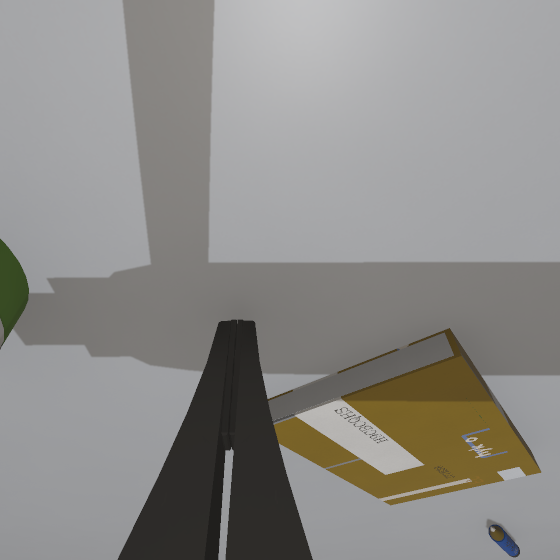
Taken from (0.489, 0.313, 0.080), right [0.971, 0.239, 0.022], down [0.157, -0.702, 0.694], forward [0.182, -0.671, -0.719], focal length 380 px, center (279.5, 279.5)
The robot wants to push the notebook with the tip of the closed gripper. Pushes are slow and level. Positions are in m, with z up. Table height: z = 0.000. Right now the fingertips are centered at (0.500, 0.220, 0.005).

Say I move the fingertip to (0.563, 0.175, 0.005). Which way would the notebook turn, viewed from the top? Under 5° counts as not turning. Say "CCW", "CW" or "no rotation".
no rotation

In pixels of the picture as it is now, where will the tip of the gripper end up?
(369, 413)

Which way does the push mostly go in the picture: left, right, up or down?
right
